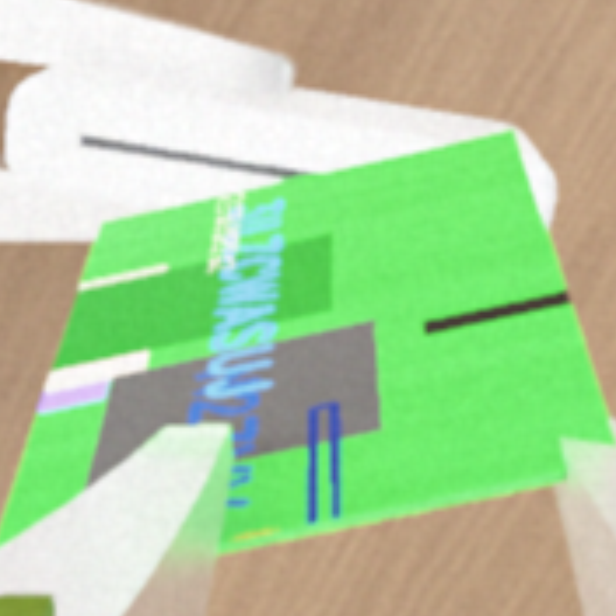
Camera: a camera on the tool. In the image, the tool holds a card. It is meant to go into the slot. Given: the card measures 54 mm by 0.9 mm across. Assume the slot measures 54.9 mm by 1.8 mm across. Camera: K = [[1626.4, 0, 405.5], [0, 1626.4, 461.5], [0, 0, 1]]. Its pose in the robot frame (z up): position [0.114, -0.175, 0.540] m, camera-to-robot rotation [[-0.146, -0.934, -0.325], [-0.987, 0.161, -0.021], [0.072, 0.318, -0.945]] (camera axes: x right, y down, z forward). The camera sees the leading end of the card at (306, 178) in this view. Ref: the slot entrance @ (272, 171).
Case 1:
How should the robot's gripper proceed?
Swing the card's tail end 11° up in the image, pivoting on its tip. Roll it 22° clockwise, as seen from its tail end. Shift the card 5.7 mm left and 3.0 mm down in the image. Then guide it straight in.
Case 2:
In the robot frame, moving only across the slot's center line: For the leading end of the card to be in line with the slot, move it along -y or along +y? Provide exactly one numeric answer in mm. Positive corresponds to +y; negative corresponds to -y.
6.1
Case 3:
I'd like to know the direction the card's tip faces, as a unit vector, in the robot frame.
[0.18, -0.05, -0.98]
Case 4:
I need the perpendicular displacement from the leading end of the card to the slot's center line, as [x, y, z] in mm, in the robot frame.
[-2.2, 6.1, -0.2]
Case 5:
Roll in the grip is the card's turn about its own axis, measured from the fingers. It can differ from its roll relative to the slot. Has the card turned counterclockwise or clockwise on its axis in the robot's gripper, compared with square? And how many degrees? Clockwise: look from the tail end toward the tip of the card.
Counterclockwise, 12°
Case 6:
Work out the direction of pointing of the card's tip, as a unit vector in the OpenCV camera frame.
[-0.04, -0.49, 0.87]
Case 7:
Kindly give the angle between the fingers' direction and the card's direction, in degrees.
11°
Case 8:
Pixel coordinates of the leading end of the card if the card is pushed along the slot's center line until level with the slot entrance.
(311, 150)
